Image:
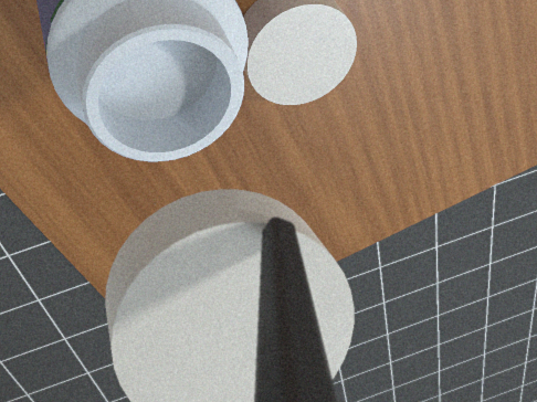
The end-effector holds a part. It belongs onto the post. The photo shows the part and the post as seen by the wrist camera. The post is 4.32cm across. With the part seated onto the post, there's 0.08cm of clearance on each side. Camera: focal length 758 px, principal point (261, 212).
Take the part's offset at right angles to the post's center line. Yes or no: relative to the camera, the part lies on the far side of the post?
Yes
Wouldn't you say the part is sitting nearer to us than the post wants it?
No
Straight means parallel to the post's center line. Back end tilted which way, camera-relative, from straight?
Toward the camera.
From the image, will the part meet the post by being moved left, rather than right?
No
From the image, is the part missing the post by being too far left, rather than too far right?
Yes
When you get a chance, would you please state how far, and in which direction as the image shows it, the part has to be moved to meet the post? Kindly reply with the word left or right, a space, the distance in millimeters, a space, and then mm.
right 3.0 mm
